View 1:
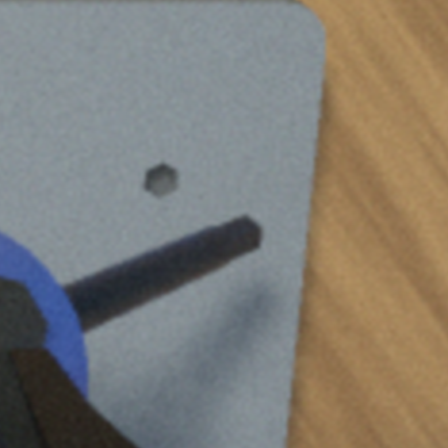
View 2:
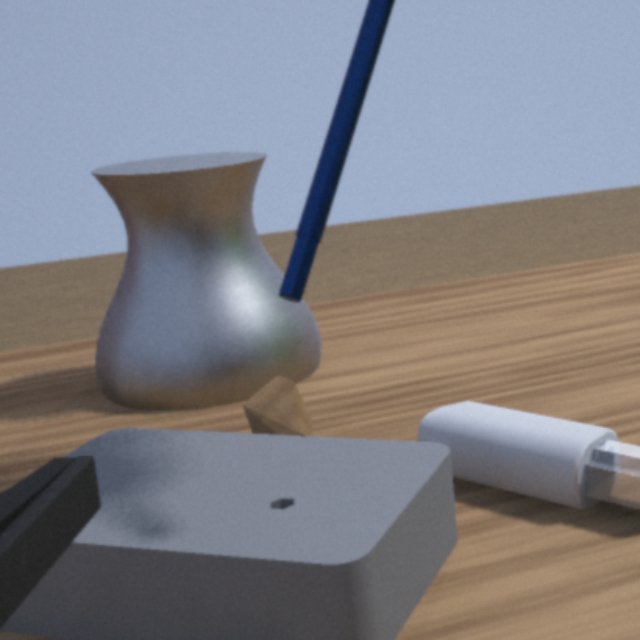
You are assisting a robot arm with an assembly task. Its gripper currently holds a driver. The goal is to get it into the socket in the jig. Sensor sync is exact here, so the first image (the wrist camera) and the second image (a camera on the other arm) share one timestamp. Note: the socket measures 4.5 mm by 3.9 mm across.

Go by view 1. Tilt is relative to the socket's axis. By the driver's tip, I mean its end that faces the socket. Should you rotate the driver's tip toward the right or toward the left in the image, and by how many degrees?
Toward the left, 32°
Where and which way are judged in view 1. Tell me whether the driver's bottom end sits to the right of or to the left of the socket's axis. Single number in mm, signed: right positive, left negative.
0.0
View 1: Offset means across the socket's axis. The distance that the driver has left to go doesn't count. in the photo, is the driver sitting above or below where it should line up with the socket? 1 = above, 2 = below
1
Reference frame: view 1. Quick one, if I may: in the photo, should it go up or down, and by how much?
Down, 6.4 mm
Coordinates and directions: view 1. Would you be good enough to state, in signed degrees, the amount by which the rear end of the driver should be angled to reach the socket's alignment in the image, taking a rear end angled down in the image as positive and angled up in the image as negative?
+10°
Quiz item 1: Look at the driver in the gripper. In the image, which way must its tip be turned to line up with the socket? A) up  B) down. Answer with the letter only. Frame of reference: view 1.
A
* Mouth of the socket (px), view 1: (161, 180)
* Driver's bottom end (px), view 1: (244, 234)
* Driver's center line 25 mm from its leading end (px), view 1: (160, 271)
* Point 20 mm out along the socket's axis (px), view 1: (202, 240)
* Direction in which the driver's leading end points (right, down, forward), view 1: [0.52, -0.10, 0.85]
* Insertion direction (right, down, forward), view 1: [0.00, -0.31, 0.95]
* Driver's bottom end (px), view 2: (289, 299)
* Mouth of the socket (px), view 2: (282, 503)
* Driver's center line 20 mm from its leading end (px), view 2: (326, 179)
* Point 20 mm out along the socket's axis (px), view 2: (265, 390)
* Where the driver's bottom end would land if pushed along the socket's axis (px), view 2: (317, 506)
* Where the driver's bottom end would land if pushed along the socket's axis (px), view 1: (165, 128)
